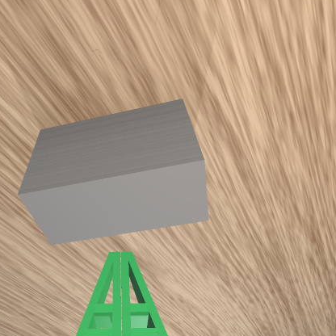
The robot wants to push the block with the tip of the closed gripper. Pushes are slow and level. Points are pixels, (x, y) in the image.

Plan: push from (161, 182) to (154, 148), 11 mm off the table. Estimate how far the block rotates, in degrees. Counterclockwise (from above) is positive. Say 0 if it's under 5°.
24
